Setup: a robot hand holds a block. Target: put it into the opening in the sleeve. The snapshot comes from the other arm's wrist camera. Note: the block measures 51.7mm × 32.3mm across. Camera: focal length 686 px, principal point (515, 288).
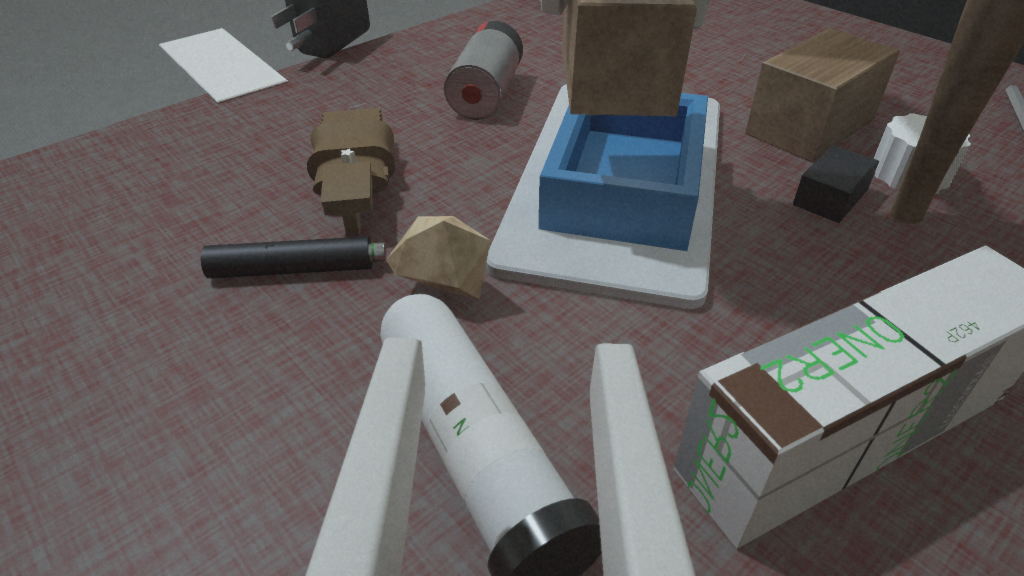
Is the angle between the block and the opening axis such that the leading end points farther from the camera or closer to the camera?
closer
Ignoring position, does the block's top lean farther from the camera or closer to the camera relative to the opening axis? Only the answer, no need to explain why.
farther
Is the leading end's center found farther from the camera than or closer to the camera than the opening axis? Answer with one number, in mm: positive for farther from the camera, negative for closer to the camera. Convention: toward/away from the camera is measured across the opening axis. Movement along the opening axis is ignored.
-6.4
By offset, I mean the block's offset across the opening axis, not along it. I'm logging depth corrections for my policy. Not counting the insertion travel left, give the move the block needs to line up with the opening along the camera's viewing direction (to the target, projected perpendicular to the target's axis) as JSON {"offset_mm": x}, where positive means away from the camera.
{"offset_mm": 6.4}
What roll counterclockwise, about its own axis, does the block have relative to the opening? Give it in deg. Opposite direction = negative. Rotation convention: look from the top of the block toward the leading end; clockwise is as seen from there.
14
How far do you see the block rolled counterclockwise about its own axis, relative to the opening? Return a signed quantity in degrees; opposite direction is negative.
14
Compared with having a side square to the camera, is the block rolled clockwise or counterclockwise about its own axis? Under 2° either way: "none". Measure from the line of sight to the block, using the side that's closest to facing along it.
counterclockwise
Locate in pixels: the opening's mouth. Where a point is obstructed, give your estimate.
(631, 132)
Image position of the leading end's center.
(614, 80)
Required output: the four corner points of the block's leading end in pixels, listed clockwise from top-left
(563, 50), (650, 51), (674, 116), (571, 114)
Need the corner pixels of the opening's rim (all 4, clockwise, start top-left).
(592, 91), (688, 101), (677, 181), (565, 166)
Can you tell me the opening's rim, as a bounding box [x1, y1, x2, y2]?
[565, 91, 688, 181]
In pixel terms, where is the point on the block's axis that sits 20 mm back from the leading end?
(621, 18)
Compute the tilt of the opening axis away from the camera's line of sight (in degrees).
61°
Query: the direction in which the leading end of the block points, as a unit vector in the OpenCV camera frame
[-0.02, 0.76, 0.65]
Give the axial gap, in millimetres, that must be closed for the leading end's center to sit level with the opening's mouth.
22.0 mm
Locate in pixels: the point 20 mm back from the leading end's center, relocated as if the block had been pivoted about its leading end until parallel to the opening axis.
(620, 19)
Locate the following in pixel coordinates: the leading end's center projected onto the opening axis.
(638, 73)
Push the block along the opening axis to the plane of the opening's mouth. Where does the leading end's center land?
(608, 139)
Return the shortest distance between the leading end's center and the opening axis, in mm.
9.9 mm
